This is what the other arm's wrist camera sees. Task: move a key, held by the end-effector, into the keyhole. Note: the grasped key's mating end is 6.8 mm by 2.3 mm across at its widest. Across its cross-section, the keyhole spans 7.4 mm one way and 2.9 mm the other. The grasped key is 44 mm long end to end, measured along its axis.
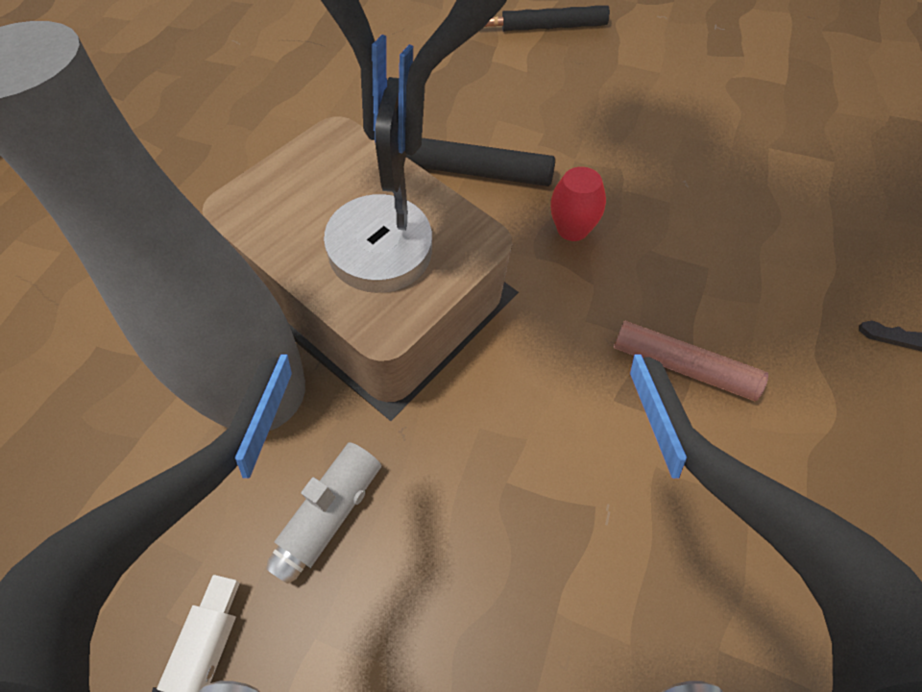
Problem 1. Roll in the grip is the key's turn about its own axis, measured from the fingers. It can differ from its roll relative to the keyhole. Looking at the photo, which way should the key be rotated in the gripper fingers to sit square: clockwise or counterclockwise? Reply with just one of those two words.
clockwise
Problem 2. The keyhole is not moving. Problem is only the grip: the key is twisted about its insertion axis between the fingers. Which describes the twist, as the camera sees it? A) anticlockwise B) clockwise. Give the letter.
A
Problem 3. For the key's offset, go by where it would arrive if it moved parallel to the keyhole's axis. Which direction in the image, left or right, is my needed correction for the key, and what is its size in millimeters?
Left, 7 mm
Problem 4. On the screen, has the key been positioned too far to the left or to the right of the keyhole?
It has been positioned too far to the right.
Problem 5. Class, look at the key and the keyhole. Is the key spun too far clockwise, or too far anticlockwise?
anticlockwise
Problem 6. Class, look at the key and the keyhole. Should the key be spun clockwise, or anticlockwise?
clockwise
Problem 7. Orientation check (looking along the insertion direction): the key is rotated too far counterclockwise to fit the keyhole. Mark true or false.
True
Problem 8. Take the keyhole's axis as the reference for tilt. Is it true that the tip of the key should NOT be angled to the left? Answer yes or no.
no
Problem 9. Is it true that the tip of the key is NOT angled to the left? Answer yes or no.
yes
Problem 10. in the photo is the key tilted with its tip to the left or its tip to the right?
right
